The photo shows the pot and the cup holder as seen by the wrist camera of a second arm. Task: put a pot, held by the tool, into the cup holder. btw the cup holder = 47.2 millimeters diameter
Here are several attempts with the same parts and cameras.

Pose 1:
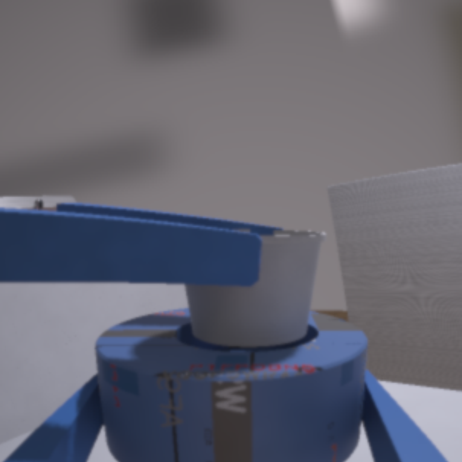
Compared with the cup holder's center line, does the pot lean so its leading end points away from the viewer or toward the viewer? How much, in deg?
0.0°
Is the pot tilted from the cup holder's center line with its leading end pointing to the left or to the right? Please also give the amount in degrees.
0.0°
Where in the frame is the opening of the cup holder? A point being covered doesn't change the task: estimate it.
[246, 330]
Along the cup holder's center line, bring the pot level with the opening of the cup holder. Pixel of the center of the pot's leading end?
[249, 333]
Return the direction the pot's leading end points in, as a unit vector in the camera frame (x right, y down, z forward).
[0.00, 0.96, 0.29]

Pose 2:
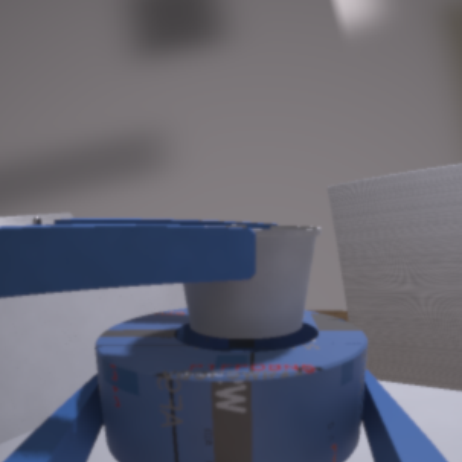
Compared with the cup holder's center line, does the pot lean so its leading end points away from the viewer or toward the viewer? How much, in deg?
0.0°
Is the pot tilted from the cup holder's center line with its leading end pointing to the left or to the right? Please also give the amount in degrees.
0.0°
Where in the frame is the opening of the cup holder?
[246, 330]
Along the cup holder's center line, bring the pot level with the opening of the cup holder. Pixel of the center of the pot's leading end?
[246, 330]
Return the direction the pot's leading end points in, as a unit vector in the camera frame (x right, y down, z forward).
[0.00, 0.96, 0.29]

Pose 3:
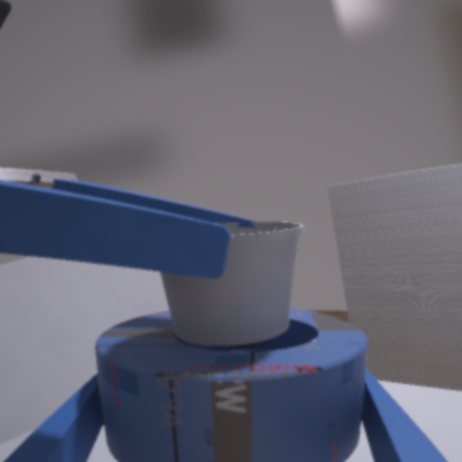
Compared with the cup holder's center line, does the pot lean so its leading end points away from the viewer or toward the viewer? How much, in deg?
away, 2.8°
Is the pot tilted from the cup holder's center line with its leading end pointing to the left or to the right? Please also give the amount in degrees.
right, 2.8°
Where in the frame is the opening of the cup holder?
[246, 330]
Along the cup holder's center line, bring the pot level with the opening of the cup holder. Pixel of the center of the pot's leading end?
[231, 333]
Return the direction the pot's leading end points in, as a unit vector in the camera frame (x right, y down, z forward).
[0.05, 0.94, 0.34]

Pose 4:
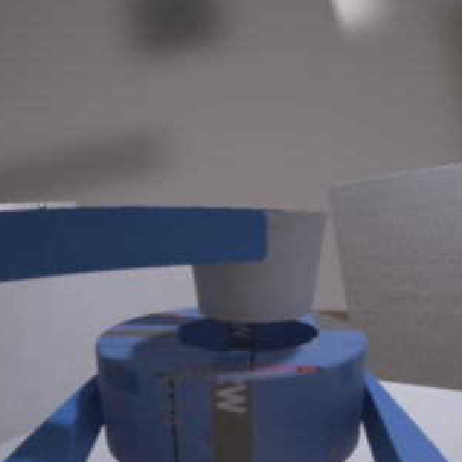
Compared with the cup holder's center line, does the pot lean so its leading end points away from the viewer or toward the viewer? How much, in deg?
toward, 0.1°
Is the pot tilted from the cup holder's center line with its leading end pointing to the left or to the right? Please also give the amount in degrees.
right, 0.2°
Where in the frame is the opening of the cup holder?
[246, 330]
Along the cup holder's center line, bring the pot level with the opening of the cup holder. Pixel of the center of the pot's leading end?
[255, 331]
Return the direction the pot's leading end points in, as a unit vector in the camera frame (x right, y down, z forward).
[0.00, 0.96, 0.29]

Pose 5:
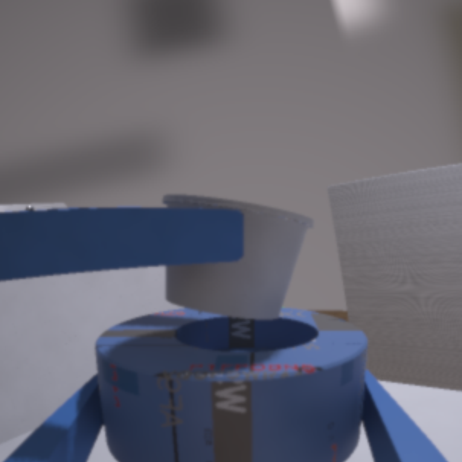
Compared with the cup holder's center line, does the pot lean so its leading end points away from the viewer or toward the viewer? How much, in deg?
toward, 4.0°
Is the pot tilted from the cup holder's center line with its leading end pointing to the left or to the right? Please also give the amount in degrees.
left, 10.0°
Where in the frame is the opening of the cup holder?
[246, 330]
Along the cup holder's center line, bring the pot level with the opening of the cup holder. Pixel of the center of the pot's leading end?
[222, 333]
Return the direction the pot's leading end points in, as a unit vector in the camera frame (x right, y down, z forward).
[-0.17, 0.96, 0.21]

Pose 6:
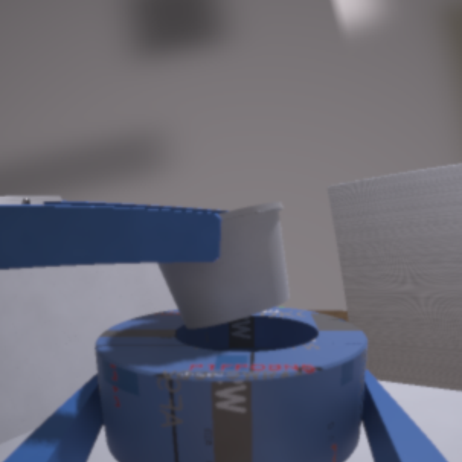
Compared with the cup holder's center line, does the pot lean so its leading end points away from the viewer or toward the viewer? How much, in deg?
toward, 4.6°
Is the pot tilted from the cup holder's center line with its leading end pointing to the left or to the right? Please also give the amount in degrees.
right, 15.2°
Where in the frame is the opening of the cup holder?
[246, 330]
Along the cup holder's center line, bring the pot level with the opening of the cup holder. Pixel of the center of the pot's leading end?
[237, 326]
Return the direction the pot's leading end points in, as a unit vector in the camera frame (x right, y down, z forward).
[0.26, 0.94, 0.21]

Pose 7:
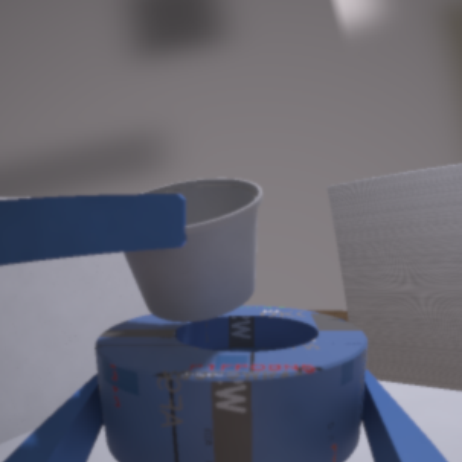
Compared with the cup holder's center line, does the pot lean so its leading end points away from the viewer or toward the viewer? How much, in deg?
away, 18.9°
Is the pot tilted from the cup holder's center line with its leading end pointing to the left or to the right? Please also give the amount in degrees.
right, 7.6°
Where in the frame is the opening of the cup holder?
[246, 330]
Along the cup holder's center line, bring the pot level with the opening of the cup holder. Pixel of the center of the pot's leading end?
[201, 329]
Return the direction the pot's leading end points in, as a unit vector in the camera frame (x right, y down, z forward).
[0.11, 0.80, 0.59]

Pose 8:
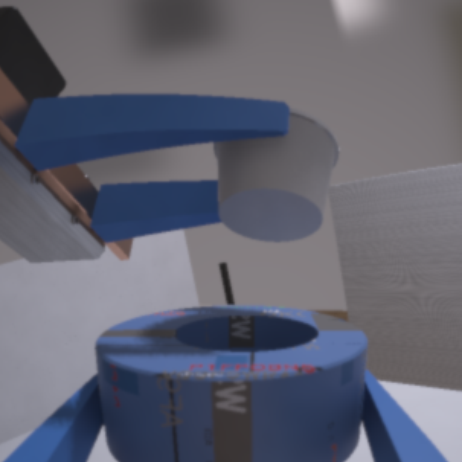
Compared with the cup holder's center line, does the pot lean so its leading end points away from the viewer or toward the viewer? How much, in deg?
toward, 31.4°
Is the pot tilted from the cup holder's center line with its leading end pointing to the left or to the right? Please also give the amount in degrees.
left, 4.6°
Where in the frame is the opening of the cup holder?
[246, 330]
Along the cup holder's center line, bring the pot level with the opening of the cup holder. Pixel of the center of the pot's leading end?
[270, 319]
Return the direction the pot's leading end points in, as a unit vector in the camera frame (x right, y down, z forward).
[-0.08, 0.96, -0.25]
